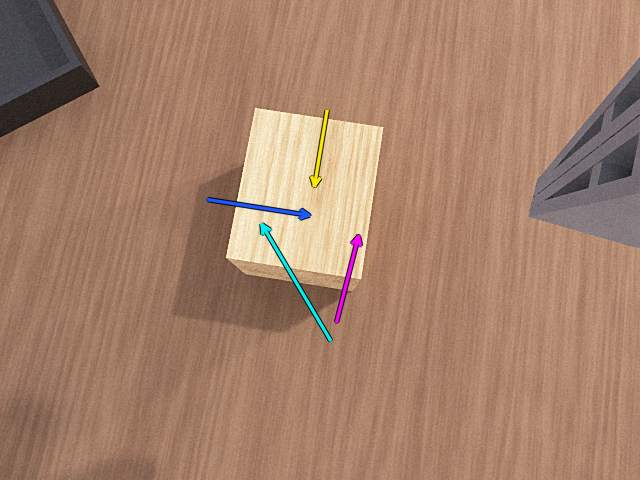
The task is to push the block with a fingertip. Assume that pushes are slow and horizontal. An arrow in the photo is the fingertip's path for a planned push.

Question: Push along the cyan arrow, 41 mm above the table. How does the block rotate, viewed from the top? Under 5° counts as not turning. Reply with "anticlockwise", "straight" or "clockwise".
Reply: clockwise

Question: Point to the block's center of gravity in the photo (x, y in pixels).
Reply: [308, 207]
